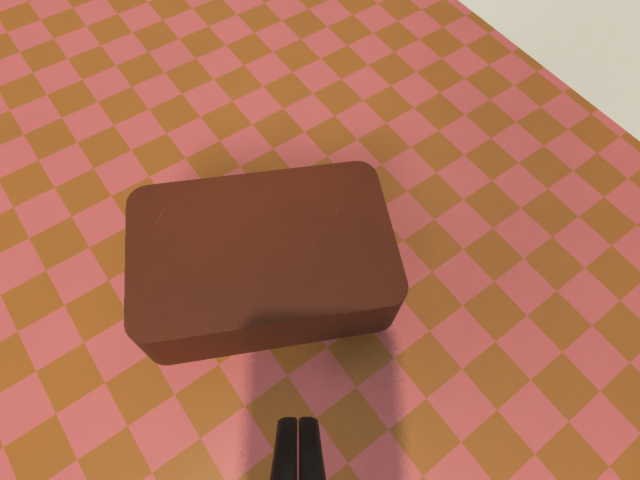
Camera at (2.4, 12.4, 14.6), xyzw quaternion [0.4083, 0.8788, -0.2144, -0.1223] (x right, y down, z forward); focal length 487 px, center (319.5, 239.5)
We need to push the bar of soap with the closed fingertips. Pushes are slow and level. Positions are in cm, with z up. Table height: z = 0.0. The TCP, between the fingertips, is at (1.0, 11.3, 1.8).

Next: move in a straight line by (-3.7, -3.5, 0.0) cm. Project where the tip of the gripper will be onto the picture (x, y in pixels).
(291, 243)

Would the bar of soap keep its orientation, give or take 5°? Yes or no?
No
